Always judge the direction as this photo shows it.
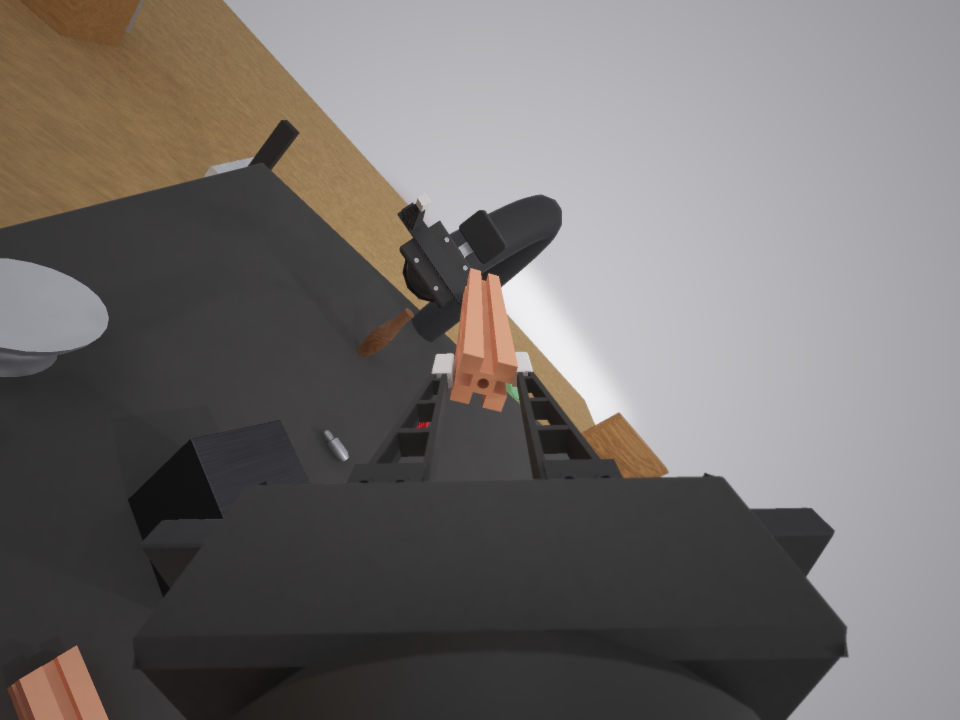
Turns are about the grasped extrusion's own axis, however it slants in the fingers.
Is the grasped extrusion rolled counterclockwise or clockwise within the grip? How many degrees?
17° clockwise
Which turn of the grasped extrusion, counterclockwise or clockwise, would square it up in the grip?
Counterclockwise
